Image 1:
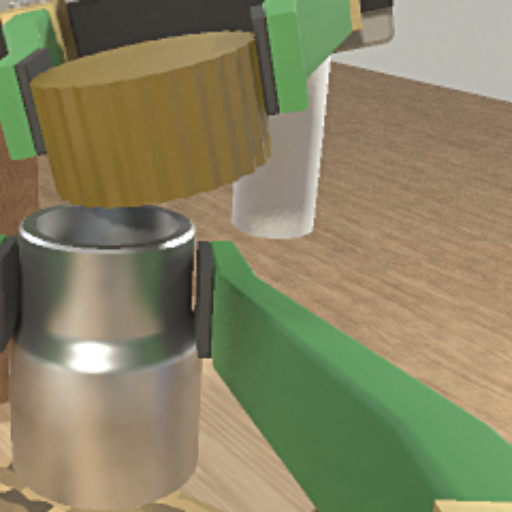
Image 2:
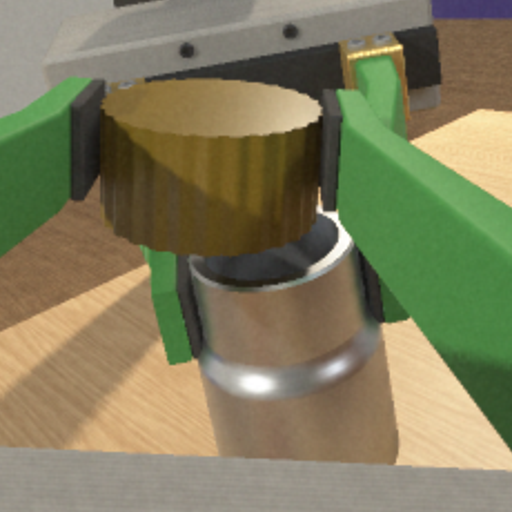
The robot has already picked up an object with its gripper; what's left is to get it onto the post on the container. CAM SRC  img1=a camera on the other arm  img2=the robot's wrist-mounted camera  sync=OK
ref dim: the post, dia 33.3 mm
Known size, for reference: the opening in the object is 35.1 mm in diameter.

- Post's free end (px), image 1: x=107, y=222
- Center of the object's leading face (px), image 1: x=163, y=167
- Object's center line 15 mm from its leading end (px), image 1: x=147, y=89
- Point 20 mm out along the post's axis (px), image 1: x=108, y=117
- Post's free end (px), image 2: x=270, y=241
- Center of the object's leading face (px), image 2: x=209, y=210
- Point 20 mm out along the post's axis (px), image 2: x=253, y=148
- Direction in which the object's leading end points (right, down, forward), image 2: [-0.05, 0.98, 0.21]
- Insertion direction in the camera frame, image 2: [0.17, 0.94, 0.29]
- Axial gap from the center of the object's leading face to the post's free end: 10.3 mm
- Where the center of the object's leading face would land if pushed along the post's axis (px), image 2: x=219, y=257
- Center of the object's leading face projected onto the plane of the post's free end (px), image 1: x=162, y=220
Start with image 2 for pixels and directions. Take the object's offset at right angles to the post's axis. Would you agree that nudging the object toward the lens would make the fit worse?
Yes
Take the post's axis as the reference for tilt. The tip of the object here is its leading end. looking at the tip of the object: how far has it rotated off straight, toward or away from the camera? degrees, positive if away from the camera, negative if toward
-3°
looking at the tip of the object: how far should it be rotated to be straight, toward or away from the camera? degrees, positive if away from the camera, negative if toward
+3°
